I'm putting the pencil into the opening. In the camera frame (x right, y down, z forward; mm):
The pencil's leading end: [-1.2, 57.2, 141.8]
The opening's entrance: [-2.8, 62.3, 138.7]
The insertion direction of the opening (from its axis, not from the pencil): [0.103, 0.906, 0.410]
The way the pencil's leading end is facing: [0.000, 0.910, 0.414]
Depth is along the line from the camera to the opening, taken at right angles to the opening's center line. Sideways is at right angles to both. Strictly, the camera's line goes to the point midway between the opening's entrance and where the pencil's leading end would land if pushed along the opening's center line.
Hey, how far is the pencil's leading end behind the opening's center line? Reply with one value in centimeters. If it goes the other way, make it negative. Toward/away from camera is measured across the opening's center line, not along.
0.5
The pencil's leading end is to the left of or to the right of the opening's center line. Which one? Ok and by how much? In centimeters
0.3 cm right
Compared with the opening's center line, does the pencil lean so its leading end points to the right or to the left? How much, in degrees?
6 degrees left
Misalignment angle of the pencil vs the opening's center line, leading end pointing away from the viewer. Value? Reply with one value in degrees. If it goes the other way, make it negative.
1
